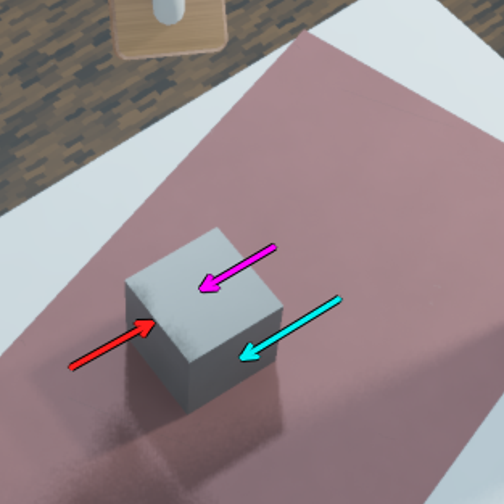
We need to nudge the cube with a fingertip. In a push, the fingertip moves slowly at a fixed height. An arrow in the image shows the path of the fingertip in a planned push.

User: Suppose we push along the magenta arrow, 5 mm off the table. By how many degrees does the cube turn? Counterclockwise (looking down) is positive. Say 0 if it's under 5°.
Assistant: 6
